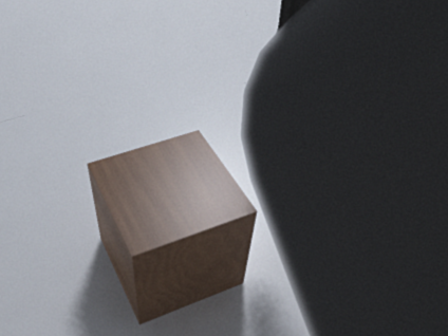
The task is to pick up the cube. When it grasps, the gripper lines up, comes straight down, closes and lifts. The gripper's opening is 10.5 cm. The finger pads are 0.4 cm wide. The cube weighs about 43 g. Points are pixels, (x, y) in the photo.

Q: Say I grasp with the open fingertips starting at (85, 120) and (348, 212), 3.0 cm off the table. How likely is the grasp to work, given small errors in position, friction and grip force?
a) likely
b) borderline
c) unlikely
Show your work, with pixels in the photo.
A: Way in: clear.
The fingers overlap it by 1.1 cm from their tips.
They meet a corner or a slope.
That's too steep for friction to hold.
Answer: c
